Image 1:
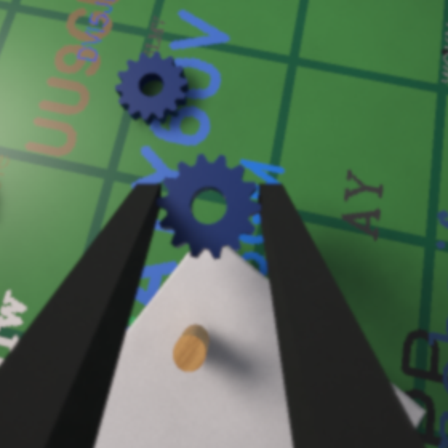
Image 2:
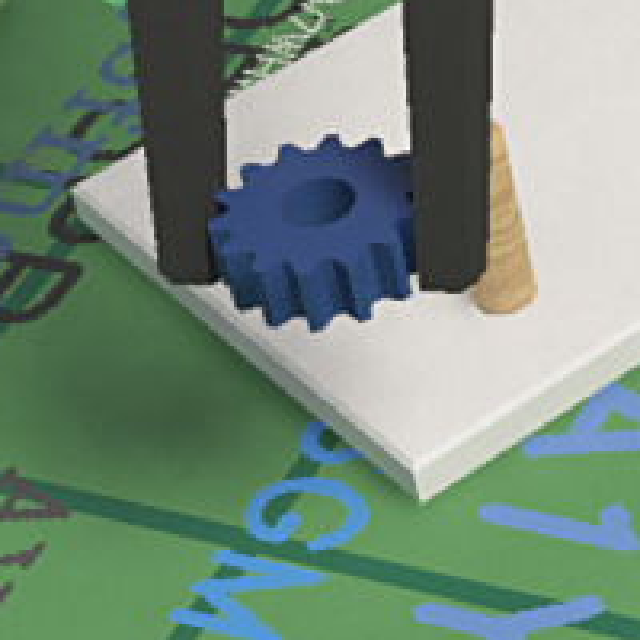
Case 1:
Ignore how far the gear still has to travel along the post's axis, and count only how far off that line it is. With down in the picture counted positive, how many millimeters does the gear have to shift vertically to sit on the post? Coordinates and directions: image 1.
37.7 mm

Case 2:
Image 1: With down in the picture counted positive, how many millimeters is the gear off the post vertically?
-37.7 mm

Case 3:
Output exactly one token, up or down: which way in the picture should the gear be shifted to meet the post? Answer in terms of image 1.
down

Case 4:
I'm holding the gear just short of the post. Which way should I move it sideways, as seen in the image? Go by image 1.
Left.

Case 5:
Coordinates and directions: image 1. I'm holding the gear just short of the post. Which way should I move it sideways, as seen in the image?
Left.
